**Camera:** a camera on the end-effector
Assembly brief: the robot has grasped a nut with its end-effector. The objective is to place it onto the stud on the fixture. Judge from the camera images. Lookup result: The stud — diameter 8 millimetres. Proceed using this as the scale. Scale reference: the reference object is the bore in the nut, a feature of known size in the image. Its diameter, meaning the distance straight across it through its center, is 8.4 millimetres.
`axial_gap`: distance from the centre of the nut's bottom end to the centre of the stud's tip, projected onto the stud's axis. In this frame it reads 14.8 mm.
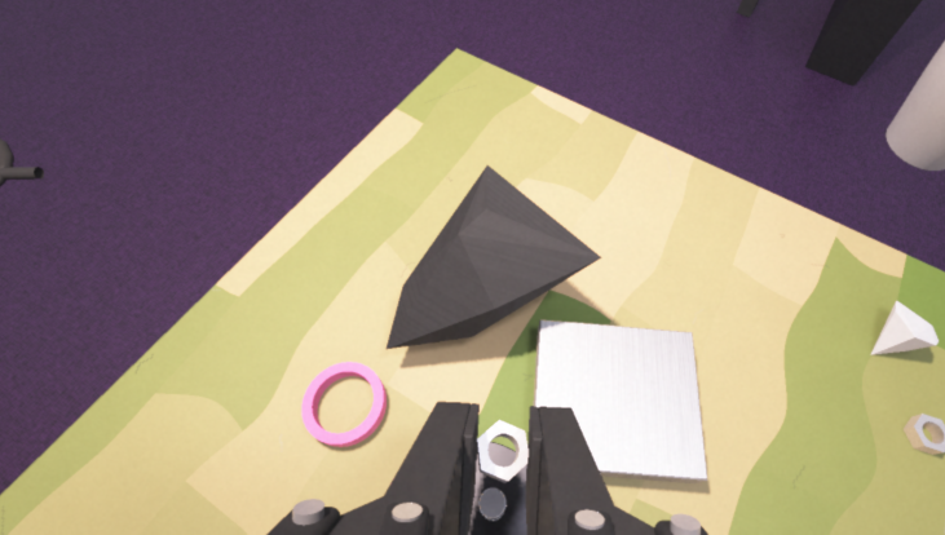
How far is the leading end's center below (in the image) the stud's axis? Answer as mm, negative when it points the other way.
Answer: -11
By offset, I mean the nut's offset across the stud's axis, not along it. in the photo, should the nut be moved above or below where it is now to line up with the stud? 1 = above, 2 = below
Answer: 2
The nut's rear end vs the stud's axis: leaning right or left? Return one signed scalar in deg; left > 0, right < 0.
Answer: -6
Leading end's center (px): (500, 453)
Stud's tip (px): (492, 503)
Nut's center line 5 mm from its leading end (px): (502, 450)
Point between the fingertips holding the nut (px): (502, 448)
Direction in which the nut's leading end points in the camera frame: [-0.15, 0.51, 0.85]
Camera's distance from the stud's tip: 16.8 cm
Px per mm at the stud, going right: 3.5
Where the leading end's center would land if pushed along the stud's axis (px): (500, 460)
